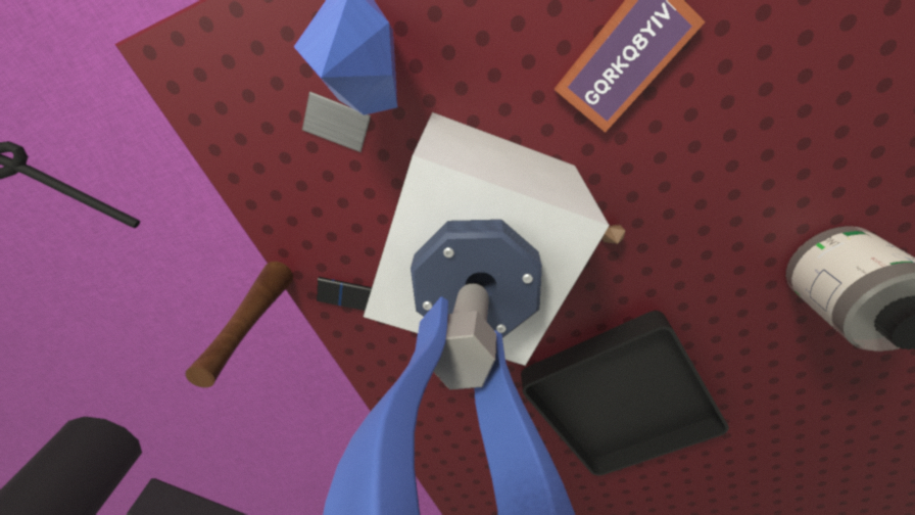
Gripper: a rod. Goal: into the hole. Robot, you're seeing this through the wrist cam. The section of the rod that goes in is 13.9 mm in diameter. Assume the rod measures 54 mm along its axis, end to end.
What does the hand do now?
Swing the rod's tail end 3° right and 13° farther from the camera, pivoting on its tip. Shift the rod 3.4 mm right and 3.5 mm closer to the camera. Then slide it straight in.
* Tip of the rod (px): (473, 298)
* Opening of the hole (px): (480, 285)
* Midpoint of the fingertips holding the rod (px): (461, 325)
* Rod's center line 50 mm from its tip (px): (462, 357)
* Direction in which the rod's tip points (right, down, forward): [0.10, -0.29, 0.95]
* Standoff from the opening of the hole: 5.2 mm
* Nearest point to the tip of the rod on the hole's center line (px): (480, 292)
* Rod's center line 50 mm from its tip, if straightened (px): (470, 385)
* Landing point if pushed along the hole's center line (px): (473, 291)
